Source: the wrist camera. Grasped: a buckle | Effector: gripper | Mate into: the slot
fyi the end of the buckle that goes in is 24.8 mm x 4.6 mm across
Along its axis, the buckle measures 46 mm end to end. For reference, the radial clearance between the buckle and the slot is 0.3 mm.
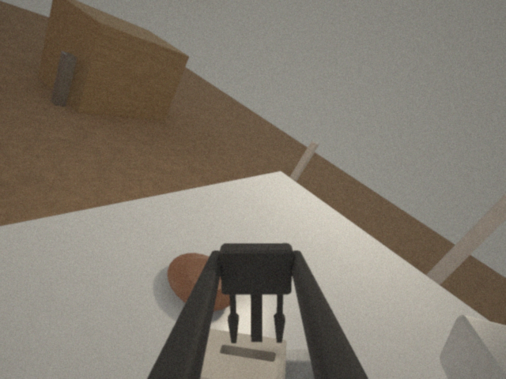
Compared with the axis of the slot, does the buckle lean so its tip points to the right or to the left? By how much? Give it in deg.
0 degrees

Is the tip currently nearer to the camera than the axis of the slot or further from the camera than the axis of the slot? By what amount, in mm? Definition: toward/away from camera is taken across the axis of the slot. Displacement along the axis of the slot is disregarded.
1 mm nearer

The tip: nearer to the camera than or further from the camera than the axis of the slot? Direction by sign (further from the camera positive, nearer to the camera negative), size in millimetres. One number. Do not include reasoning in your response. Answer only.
-1

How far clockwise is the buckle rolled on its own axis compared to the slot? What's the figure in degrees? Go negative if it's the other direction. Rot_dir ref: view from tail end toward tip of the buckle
-11

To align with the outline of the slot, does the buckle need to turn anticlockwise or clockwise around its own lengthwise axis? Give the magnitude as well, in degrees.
11 degrees clockwise

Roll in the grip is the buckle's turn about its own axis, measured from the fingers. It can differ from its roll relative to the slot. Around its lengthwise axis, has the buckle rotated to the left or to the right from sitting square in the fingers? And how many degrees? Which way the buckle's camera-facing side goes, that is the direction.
0 degrees

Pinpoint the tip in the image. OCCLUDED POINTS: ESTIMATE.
x=256, y=339

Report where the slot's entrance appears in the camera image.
x=247, y=352

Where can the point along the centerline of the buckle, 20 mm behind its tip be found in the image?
x=256, y=300

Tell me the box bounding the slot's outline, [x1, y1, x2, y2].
[218, 344, 276, 362]

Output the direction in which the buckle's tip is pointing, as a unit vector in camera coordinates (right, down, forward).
[0.00, 0.96, 0.30]

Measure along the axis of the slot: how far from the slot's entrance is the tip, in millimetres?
9 mm

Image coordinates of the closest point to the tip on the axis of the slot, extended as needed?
x=247, y=337

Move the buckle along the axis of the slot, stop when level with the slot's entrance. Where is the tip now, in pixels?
x=256, y=355

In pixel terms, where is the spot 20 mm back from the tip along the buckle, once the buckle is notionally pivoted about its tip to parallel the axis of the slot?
x=256, y=300

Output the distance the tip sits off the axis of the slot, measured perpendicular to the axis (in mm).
4
